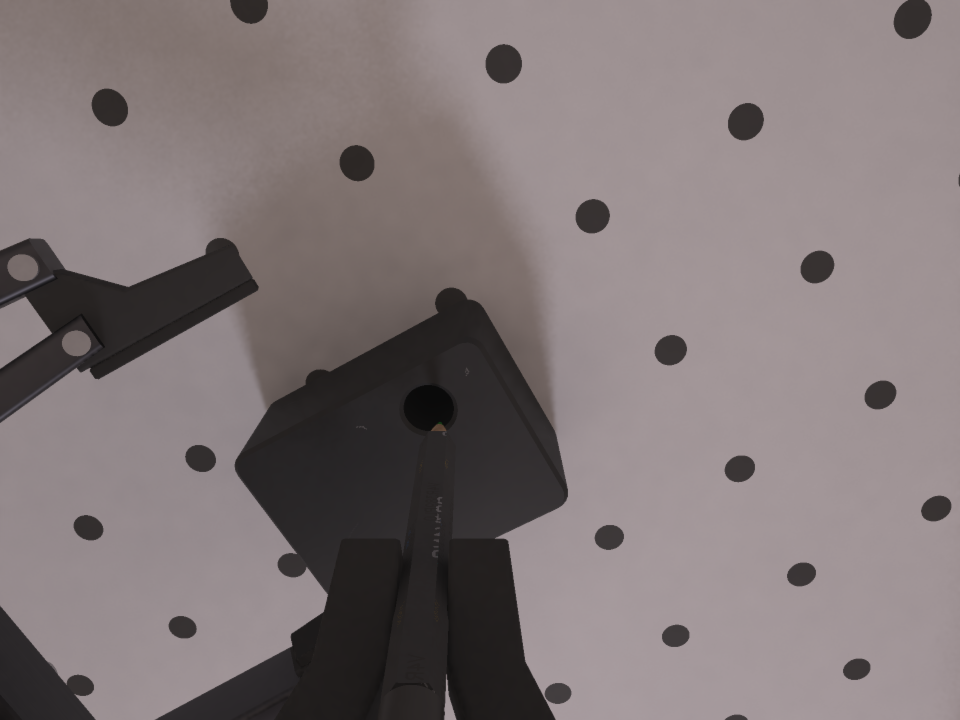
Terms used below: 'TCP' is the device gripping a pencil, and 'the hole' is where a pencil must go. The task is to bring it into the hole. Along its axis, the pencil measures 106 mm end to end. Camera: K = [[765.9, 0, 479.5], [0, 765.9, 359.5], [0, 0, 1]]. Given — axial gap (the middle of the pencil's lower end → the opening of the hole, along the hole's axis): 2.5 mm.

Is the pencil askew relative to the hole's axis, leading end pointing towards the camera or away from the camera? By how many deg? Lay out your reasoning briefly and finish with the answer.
Leading end at (439, 423)
50 mm back along its center line: (429, 525)
If it were straight, that would be at (426, 539)
The difference has a component of 13.4 px towards the camera
At about 4.67 px/mm, that's 13.4 / 4.67 = 2.9 mm
Its rear end leans asin(2.9 / 50) = 3° that way, so its leading end points away from the camera
Answer: Away, 3°
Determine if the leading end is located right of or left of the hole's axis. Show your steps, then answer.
Leading end at (439, 423), hole at (428, 409)
Gap along the axis ≈ 2.5 mm
Pushed straight in, it lands at (440, 419)
Its miss has a component of 13.1 px right
Scale that way ≈ 4.04 px/mm
Offset = 13.1 / 4.04 = 3.2 mm
Answer: Right
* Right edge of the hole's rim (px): (453, 413)
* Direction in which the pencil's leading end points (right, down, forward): [-0.01, -0.30, 0.96]
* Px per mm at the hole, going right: 4.0
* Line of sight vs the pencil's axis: 22°
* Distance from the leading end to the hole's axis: 3.9 mm
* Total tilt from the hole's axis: 3°
